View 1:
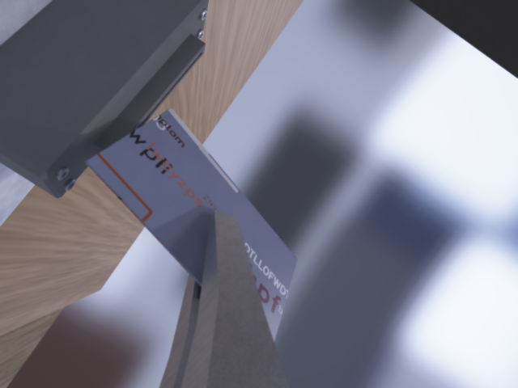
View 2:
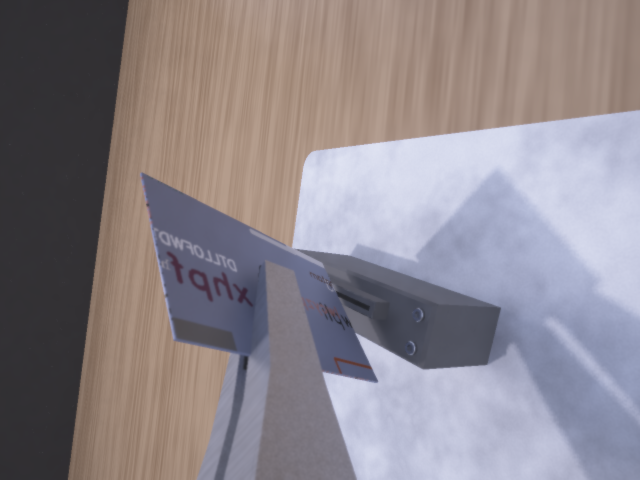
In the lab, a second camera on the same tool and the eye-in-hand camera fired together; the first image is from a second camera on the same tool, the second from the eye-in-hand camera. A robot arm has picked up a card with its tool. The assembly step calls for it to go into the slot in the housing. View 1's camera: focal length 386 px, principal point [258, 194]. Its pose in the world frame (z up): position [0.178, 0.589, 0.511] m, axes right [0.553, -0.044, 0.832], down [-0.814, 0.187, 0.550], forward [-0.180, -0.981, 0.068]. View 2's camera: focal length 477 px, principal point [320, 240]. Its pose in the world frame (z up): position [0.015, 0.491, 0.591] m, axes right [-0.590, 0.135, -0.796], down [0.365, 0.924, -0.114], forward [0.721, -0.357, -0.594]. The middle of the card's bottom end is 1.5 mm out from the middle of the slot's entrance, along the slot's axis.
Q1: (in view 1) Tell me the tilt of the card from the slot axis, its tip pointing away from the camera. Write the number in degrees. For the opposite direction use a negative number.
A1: -10

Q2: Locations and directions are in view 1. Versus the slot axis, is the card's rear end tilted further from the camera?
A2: Yes

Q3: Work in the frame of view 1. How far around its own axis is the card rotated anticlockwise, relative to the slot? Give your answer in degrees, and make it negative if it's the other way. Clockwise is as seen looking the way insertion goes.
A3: -36

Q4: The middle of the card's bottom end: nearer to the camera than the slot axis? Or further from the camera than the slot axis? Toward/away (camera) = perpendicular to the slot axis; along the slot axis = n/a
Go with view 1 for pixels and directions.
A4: Nearer

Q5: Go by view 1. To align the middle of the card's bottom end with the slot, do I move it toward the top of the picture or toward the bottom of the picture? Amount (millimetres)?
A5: 14.5 mm up

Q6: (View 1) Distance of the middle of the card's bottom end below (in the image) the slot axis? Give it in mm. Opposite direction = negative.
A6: +14.5

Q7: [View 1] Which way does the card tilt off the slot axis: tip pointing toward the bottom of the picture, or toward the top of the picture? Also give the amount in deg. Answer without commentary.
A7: 17° up

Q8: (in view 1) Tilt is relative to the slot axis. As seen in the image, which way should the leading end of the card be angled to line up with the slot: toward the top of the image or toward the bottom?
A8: bottom
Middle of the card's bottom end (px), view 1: [135, 130]
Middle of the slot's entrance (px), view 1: [162, 99]
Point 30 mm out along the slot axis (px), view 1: [229, 144]
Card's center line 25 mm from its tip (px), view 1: [183, 185]
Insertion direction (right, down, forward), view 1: [-0.83, -0.55, -0.07]
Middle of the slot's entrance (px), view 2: [325, 288]
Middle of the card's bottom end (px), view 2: [347, 317]
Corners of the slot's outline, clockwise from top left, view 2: [291, 270], [368, 305], [367, 310], [290, 274]
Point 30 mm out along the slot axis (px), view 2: [261, 283]
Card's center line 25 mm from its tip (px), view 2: [307, 302]
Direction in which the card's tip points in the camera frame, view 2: [0.58, 0.33, 0.74]
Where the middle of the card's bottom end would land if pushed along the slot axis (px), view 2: [350, 317]
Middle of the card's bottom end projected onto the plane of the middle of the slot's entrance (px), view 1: [131, 127]
